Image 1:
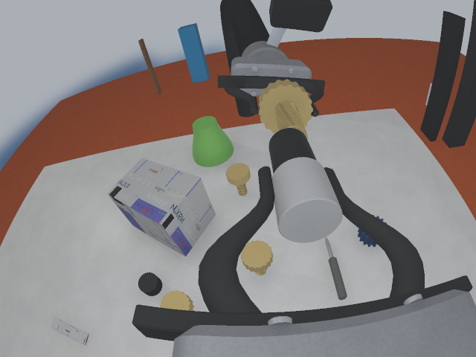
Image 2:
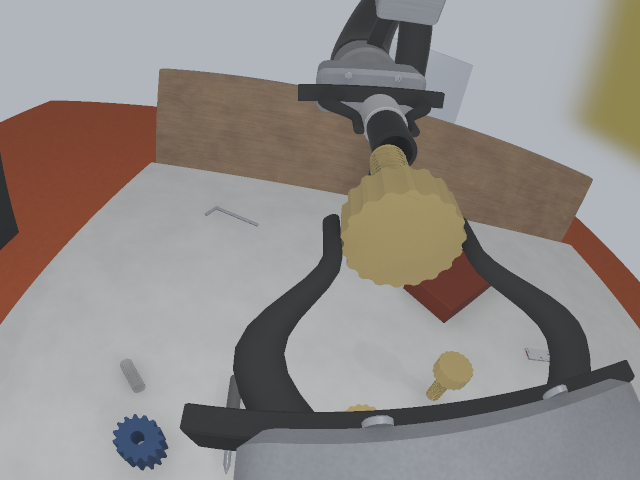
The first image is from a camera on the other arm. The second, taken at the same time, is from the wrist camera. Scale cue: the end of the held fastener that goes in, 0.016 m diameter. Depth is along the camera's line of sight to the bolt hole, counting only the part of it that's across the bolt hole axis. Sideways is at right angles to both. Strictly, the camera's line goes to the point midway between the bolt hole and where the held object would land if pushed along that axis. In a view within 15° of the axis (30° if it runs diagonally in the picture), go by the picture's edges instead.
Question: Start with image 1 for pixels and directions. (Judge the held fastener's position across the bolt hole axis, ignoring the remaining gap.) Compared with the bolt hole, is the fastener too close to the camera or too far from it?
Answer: Too far

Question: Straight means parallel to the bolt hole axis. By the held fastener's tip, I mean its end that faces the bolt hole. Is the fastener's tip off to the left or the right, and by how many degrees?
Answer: The left, 2°

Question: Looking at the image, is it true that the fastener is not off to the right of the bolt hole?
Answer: No

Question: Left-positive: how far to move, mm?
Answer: 4.2 mm

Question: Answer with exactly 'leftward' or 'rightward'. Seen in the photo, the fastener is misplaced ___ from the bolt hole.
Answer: rightward
